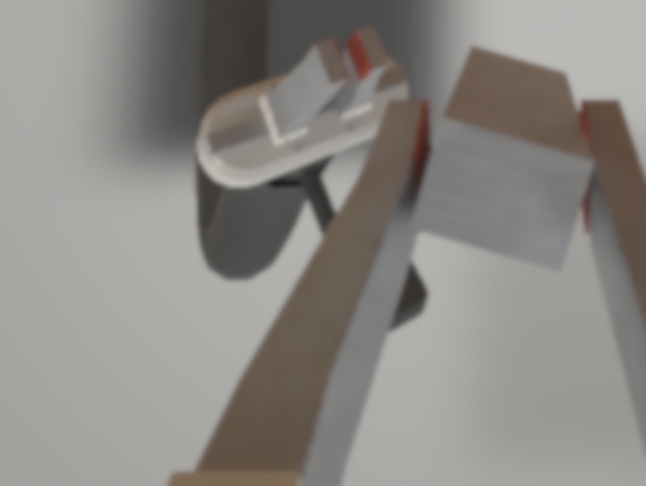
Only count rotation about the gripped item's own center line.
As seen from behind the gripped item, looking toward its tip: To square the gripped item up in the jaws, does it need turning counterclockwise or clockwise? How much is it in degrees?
Counterclockwise, 16.4°

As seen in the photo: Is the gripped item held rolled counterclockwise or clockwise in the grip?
Clockwise

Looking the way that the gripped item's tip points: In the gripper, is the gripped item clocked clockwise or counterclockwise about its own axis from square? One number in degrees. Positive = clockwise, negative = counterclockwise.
16.4

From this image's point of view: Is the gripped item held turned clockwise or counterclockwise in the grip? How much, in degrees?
Clockwise, 16.4°
